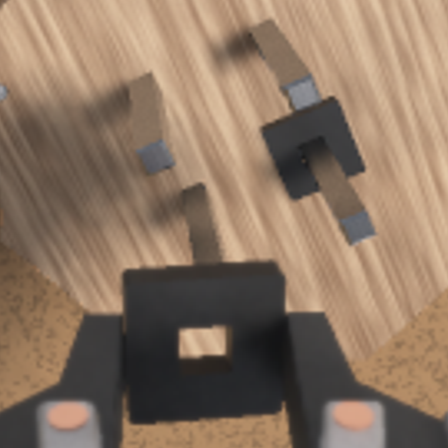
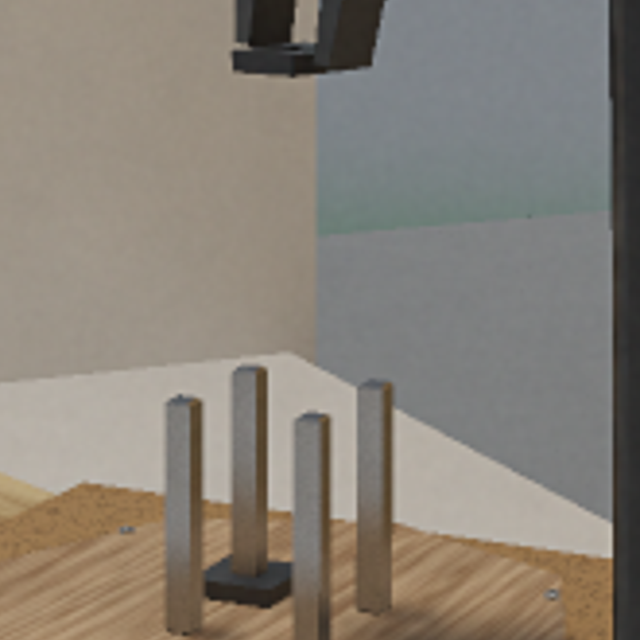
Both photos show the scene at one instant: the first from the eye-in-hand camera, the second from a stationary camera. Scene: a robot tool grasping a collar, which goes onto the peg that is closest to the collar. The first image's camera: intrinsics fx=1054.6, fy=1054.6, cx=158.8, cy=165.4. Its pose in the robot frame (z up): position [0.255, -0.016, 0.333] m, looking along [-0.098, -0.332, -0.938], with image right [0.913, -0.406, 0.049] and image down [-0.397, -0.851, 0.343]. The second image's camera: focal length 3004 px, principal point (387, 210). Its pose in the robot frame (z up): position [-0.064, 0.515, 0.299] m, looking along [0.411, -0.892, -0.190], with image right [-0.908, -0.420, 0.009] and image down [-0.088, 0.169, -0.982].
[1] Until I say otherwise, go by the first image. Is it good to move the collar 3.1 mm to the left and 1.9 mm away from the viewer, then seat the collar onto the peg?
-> Not yet. Swing the collar's back end 3.5 degrees to the left, pivoting on its leading end. Turn it 23.0 degrees anticlockwise, as seen from its back end. Then make that move, and slide it straight on.
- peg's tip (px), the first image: (155, 159)
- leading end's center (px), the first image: (200, 333)
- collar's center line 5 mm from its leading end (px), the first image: (205, 351)
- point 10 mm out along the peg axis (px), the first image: (157, 176)
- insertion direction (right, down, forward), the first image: [-0.05, -0.34, 0.94]
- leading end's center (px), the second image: (298, 70)
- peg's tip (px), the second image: (313, 415)
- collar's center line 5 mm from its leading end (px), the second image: (297, 48)
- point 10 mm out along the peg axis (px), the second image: (313, 373)
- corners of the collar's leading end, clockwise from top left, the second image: (230, 72), (304, 63), (367, 68), (293, 77)
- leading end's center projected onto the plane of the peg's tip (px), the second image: (297, 414)
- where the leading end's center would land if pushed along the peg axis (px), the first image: (168, 149)
